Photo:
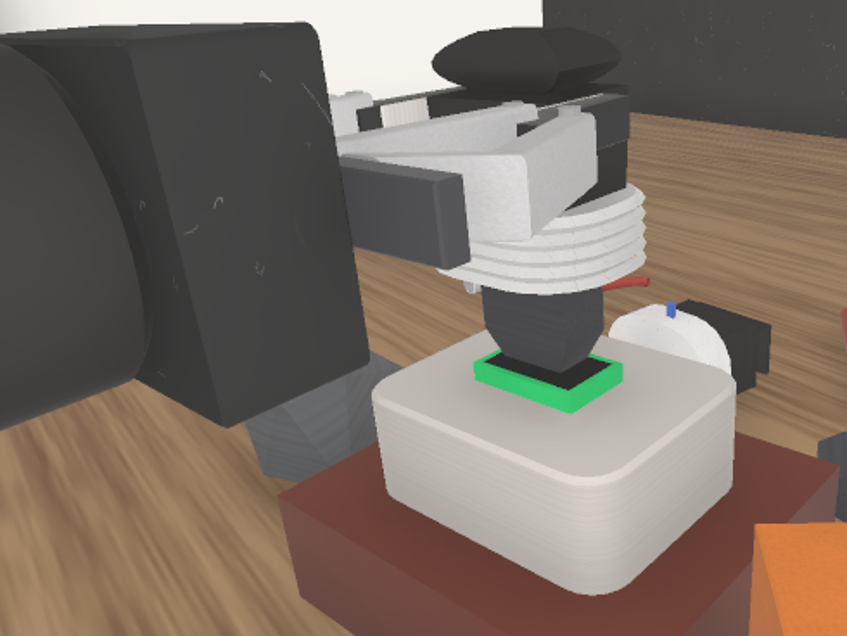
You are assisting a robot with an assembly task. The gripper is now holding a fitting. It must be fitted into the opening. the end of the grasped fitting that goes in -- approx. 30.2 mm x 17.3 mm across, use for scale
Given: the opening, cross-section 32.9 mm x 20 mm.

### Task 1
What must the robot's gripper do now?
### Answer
It's lined up and straight, so guide it straight in.
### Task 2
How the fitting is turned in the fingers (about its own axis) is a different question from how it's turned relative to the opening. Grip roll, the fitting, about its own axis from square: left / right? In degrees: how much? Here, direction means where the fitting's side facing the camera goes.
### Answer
0°
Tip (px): (545, 356)
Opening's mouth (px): (547, 362)
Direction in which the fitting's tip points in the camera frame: [0.06, 0.91, 0.41]
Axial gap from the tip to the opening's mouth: 0.20 cm
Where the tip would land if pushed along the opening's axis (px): (546, 362)
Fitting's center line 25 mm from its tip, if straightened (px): (540, 275)
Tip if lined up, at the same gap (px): (546, 356)
